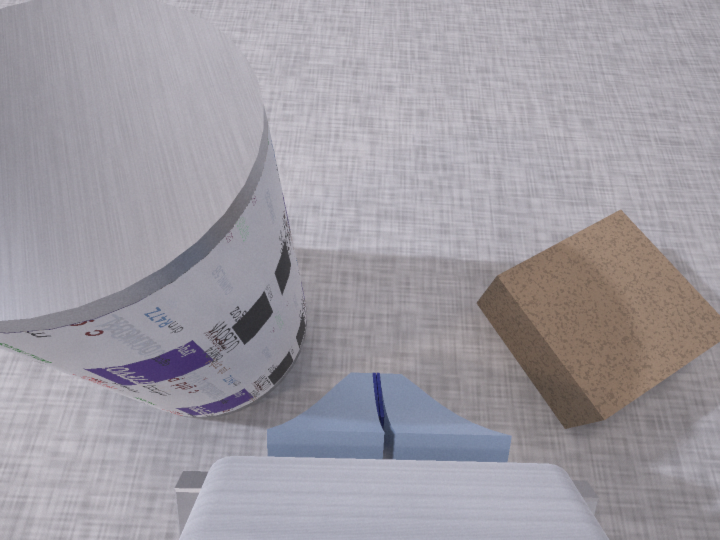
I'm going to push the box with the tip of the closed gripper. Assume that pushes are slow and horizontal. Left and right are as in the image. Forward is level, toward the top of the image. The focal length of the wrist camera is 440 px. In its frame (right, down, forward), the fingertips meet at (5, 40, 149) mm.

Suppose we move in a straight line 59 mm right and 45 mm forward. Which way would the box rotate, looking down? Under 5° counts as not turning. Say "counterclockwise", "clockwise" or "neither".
clockwise

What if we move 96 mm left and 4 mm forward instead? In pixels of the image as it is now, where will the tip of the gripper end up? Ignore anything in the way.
(90, 375)

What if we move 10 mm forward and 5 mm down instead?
(373, 363)

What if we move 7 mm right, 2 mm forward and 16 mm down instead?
(390, 391)
